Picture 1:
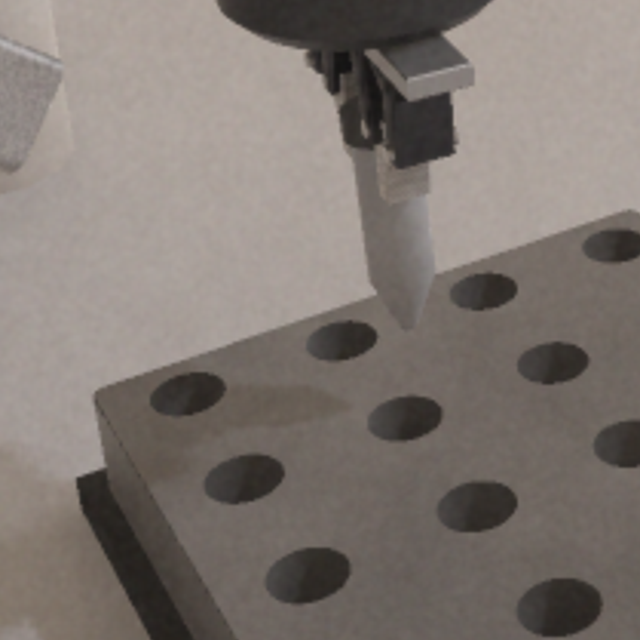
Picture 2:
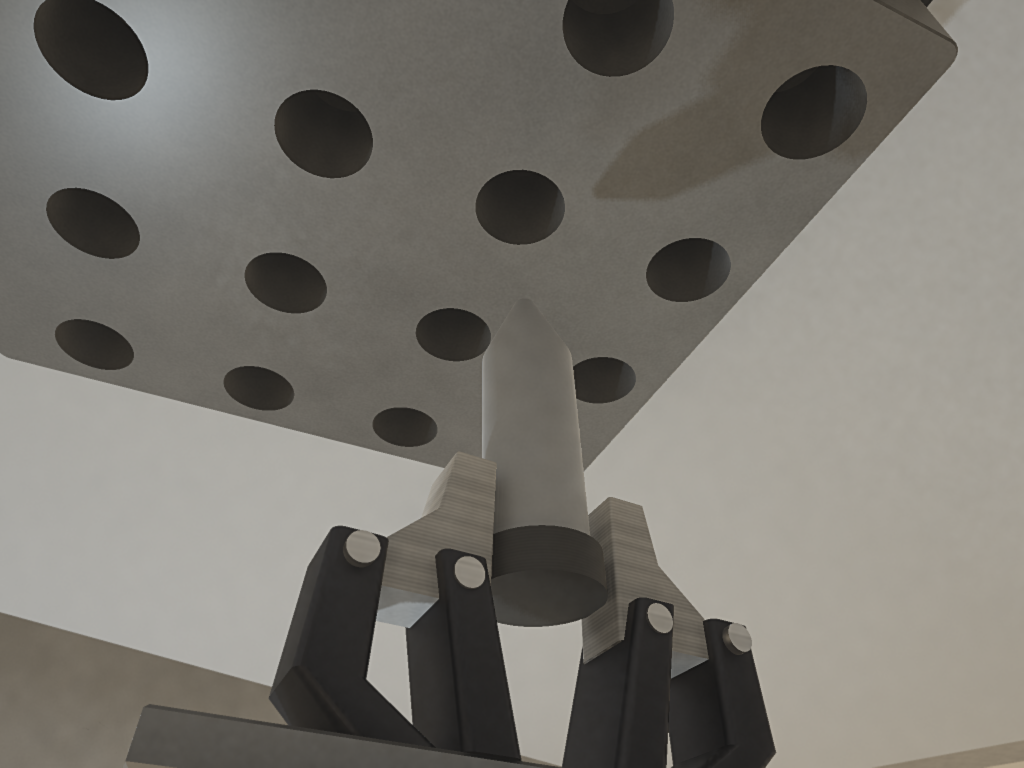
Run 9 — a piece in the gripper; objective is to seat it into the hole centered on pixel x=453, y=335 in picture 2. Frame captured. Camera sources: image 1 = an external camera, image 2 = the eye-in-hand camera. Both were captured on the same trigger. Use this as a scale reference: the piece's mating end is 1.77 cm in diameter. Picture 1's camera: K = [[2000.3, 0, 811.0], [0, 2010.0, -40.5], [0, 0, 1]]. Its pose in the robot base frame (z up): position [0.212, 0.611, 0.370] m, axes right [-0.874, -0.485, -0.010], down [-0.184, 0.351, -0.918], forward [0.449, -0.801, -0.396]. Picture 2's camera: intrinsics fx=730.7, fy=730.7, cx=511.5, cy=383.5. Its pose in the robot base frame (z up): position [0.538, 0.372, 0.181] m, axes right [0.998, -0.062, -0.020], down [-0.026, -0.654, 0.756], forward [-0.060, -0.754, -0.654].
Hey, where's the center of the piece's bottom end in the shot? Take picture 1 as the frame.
(408, 325)
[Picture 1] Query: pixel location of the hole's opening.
(553, 362)
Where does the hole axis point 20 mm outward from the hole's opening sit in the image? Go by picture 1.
(548, 302)
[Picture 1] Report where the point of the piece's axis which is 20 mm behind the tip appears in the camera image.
(400, 260)
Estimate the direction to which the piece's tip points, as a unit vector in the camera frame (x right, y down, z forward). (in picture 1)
[0.04, 0.93, 0.36]
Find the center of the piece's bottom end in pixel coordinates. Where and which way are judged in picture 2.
(524, 306)
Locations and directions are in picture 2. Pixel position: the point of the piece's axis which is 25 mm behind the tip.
(528, 398)
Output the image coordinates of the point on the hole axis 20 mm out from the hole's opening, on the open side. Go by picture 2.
(447, 392)
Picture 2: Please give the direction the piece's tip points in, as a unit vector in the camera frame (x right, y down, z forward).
[-0.02, -0.77, 0.64]
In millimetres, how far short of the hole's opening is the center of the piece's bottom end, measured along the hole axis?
26 mm
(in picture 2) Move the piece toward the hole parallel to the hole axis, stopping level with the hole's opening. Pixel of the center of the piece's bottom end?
(525, 231)
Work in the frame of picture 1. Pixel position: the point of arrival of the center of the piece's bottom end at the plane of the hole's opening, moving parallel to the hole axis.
(417, 405)
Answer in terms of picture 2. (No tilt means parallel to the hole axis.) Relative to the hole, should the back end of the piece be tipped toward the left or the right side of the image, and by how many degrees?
Toward the left side, 3 degrees
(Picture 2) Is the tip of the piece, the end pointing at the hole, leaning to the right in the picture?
No
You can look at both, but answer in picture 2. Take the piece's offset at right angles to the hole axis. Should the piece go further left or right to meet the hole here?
left
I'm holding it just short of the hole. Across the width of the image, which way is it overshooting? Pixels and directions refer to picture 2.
To the right.
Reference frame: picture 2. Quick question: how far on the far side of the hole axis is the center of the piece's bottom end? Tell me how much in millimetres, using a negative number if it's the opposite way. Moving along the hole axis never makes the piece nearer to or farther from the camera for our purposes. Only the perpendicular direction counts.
-37
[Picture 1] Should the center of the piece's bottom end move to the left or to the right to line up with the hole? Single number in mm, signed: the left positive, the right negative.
-38
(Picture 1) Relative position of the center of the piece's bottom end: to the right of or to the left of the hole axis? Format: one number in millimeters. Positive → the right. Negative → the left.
-38
